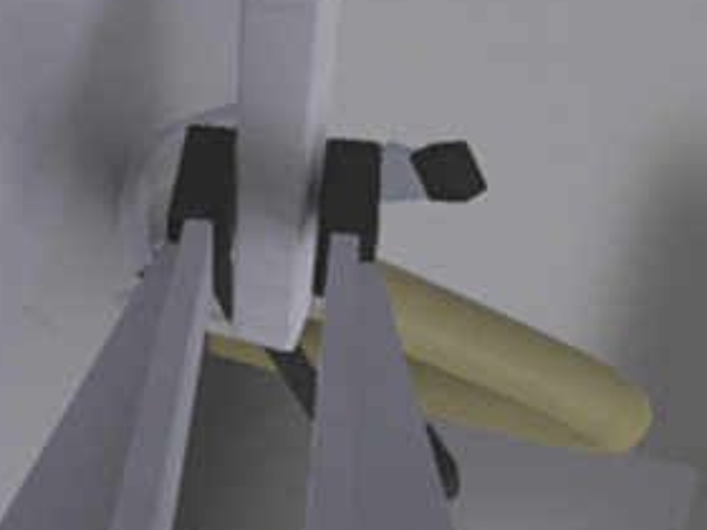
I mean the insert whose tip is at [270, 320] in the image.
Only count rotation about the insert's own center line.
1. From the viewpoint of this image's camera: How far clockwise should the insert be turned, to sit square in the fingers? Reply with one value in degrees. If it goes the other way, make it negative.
-12
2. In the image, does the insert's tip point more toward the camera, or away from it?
away
